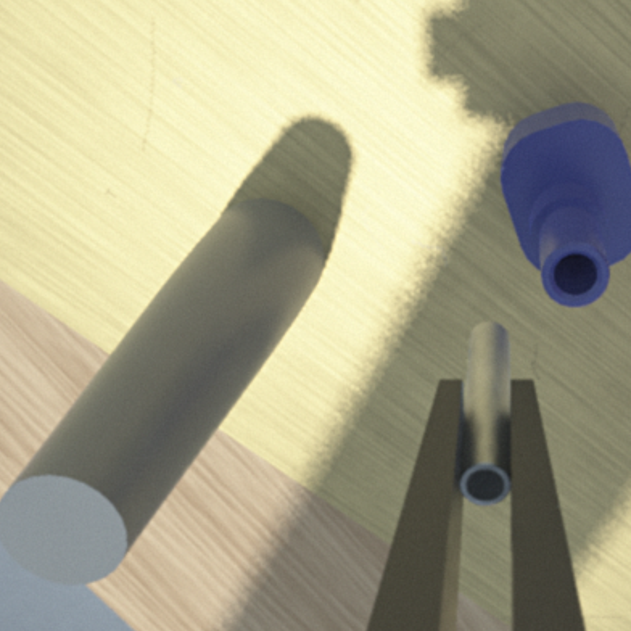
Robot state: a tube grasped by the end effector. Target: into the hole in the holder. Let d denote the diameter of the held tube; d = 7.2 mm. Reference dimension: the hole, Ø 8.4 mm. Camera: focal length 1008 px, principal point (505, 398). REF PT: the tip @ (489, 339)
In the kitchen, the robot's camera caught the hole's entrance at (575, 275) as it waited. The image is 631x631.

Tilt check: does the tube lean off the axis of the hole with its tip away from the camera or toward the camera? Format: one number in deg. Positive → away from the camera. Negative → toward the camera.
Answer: -2.8

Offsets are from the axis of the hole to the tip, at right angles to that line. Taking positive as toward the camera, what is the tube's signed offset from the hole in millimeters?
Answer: -6 mm

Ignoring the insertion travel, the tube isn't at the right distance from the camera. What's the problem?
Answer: It's too far from the camera.

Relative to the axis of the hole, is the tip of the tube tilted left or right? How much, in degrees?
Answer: Left, 0.8°
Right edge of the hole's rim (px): (597, 275)
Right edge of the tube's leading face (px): (509, 339)
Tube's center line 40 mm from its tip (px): (485, 459)
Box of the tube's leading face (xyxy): [469, 321, 509, 357]
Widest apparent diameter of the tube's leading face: 40 px
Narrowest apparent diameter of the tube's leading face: 36 px
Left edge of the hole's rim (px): (553, 276)
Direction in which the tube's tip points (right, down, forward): [0.00, -0.48, 0.88]
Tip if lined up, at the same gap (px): (580, 307)
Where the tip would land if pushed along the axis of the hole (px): (492, 306)
